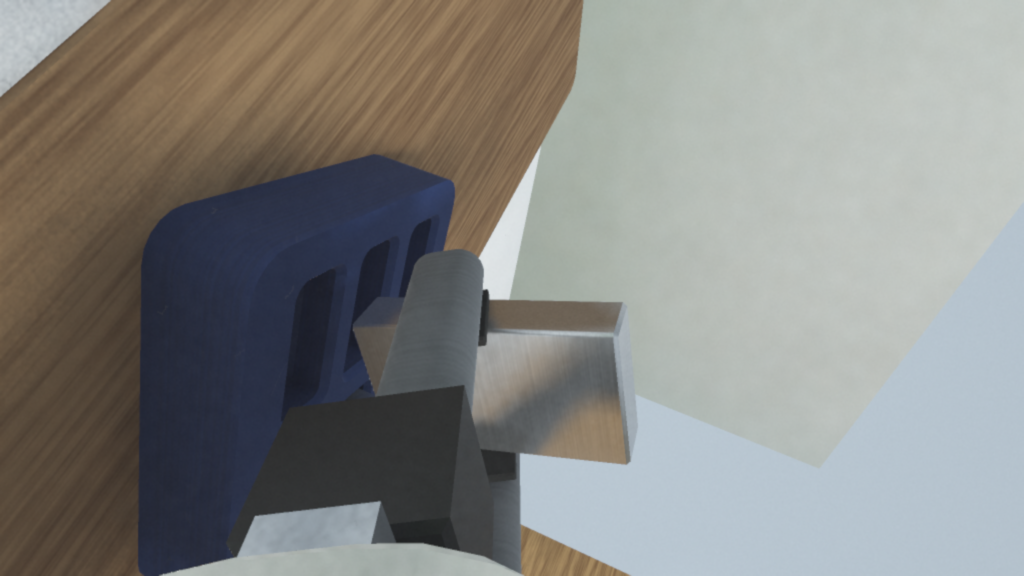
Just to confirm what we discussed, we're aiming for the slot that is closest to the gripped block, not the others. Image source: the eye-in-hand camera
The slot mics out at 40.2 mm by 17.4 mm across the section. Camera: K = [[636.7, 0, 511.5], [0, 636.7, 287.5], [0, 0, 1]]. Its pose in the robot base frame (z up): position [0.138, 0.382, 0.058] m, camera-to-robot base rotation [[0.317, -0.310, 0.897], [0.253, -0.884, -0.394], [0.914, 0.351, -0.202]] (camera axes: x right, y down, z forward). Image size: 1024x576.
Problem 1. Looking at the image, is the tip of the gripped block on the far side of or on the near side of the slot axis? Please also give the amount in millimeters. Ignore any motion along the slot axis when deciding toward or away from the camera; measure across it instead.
5 mm to the far side
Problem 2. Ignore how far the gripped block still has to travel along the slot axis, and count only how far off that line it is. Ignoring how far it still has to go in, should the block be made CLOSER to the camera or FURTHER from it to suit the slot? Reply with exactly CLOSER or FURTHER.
CLOSER
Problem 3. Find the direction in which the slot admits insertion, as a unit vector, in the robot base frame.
[0.00, 0.00, -1.00]
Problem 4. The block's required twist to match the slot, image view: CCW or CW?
CW
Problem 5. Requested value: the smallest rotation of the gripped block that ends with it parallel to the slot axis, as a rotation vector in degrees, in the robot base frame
[21, 1, 0]
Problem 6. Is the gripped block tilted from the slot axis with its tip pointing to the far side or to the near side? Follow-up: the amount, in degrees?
13.3 degrees to the far side
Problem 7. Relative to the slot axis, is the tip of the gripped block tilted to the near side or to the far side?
far side
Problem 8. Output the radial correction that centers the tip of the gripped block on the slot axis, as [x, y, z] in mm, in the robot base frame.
[-4.9, 1.0, 0.0]
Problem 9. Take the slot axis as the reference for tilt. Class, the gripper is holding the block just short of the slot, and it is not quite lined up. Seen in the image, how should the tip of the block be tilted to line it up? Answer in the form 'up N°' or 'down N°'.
up 16.6°
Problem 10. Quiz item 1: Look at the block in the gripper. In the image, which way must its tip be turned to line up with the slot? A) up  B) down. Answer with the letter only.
A
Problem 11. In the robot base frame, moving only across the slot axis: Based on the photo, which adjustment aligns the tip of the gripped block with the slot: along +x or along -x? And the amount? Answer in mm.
5 mm -x
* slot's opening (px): x=314, y=348
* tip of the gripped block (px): x=382, y=369
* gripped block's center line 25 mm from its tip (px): x=471, y=375
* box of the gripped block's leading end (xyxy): [351, 300, 408, 436]
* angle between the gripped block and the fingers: 72.4 degrees
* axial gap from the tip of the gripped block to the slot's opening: 17 mm
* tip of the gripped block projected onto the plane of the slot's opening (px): x=324, y=344
